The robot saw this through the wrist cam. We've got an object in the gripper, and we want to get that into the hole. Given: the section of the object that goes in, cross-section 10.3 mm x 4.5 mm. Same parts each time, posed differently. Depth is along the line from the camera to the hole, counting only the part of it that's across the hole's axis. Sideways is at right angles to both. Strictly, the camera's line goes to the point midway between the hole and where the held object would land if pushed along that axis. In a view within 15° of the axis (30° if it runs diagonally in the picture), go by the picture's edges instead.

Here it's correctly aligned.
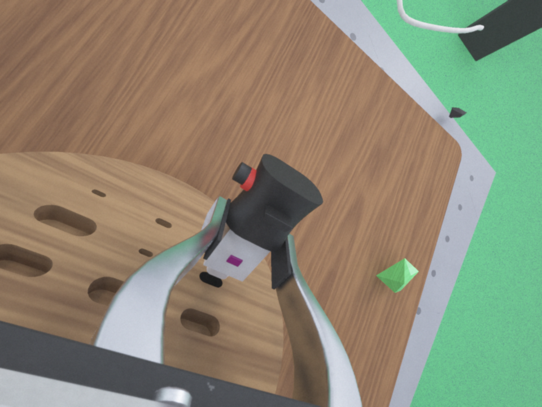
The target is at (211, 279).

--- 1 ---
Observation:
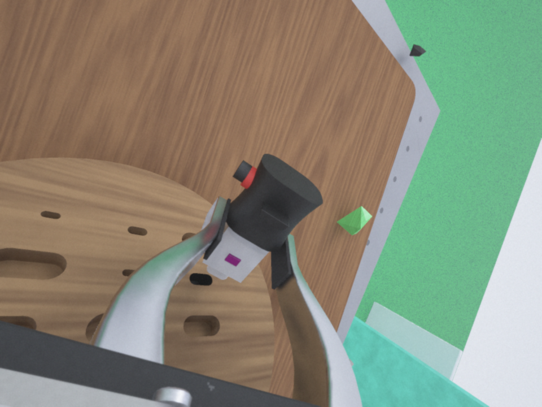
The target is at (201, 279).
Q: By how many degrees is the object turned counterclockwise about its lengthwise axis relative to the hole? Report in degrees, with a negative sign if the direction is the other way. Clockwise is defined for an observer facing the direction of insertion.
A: -26
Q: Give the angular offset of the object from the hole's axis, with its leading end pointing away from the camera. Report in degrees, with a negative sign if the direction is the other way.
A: -5

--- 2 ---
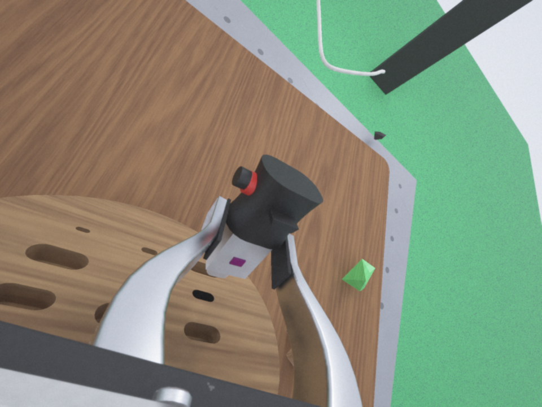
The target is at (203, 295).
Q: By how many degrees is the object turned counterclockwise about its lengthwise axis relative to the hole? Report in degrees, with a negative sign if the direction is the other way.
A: 5
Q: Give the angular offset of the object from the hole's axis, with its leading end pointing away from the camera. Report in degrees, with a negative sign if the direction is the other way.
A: 12
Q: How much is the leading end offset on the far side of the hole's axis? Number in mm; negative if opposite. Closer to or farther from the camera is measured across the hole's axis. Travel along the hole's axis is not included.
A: -6.3

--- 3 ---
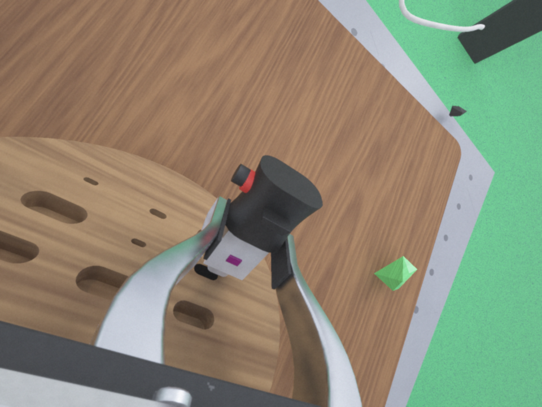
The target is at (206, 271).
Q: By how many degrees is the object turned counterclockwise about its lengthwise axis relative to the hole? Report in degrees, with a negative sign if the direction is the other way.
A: -1
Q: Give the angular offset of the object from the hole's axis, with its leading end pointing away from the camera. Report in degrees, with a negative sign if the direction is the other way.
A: 3
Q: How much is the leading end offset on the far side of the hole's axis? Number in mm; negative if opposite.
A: 3.4

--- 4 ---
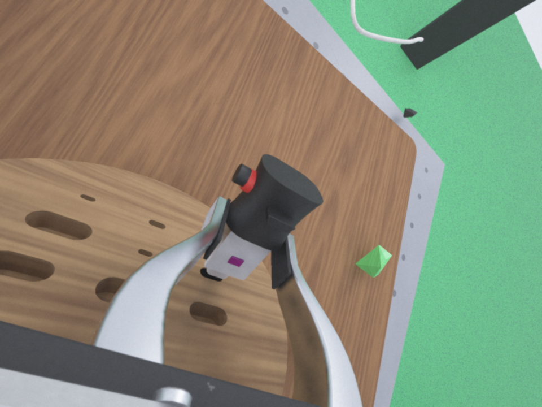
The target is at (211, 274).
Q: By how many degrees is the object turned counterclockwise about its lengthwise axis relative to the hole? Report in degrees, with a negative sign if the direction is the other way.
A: -1
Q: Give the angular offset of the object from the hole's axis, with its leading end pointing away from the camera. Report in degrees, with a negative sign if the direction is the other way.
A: 6
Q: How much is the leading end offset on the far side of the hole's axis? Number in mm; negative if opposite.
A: -3.2

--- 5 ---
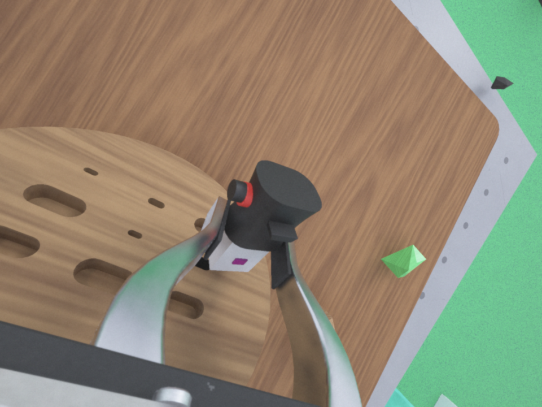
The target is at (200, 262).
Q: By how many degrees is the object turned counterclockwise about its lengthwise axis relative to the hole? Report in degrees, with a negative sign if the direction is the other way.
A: 20

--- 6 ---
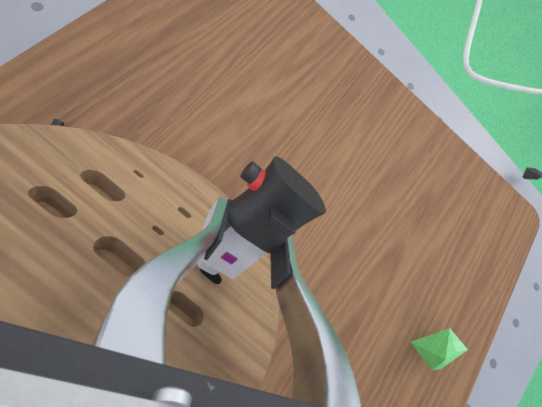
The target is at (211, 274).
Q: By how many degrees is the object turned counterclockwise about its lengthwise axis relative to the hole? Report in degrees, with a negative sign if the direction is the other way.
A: 18

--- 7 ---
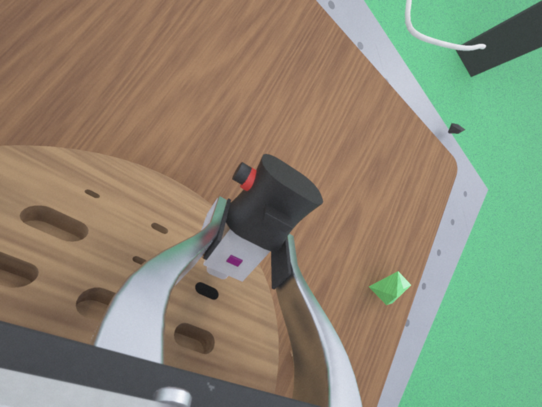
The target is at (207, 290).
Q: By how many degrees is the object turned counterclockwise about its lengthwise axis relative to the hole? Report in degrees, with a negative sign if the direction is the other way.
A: 0
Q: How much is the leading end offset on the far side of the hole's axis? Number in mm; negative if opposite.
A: 5.3
